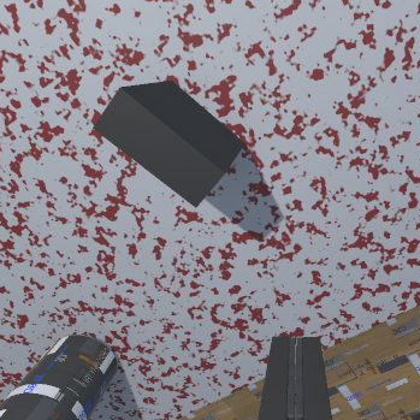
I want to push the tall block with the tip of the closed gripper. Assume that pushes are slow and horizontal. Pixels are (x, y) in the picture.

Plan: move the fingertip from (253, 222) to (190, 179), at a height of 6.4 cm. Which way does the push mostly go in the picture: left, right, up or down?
left

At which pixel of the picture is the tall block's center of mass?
(182, 137)

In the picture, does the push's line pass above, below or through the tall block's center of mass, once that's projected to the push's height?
Below it

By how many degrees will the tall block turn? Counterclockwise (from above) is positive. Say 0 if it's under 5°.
-13
